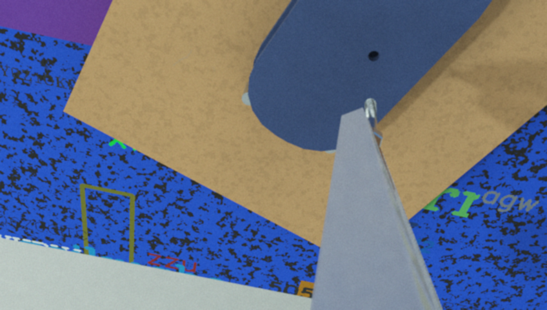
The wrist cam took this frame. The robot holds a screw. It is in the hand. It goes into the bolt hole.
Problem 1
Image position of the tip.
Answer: (370, 103)
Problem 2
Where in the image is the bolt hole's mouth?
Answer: (373, 56)
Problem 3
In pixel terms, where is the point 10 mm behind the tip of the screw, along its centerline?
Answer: (371, 123)
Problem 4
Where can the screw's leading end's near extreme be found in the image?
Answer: (369, 98)
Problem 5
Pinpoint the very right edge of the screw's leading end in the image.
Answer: (376, 102)
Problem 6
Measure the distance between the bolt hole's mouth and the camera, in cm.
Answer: 15.2 cm
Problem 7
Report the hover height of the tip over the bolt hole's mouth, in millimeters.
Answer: 25 mm
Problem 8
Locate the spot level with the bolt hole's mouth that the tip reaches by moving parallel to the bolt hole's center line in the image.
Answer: (364, 60)
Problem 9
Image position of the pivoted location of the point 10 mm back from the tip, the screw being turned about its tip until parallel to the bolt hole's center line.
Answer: (373, 124)
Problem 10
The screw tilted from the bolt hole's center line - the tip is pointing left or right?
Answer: Right
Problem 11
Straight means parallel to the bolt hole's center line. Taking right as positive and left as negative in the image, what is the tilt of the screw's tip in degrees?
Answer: 3°
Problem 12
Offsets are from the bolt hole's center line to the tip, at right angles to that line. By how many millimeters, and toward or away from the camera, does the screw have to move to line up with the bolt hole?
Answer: 1 mm toward the camera.
